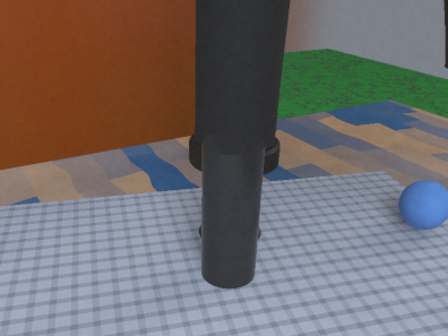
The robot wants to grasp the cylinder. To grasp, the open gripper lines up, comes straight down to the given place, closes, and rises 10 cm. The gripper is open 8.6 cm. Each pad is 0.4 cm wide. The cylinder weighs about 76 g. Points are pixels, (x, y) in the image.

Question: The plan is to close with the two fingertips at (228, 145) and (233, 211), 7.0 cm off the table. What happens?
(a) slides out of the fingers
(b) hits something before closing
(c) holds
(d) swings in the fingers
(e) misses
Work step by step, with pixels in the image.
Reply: Way in: clear.
The fingers overlap it by 1.9 cm from their tips.
Width at the pads: 3.4 cm
Once gripped, the pads press on it head-on.
Weight: about 76 g
Center of mass: (230, 212), 0.1 cm horizontally from the middle of where it's gripped
The pads can hold that.
Answer: c
